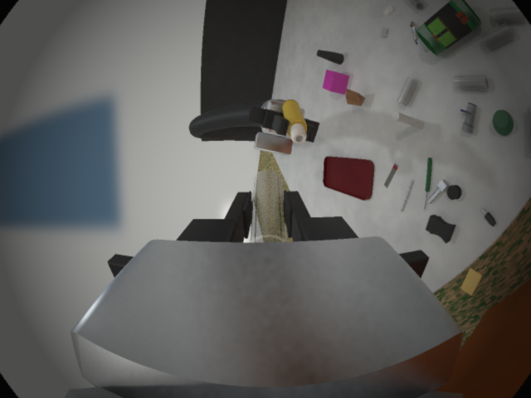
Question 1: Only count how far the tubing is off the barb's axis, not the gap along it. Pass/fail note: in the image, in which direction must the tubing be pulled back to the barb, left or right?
Right
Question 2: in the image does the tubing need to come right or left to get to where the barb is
right
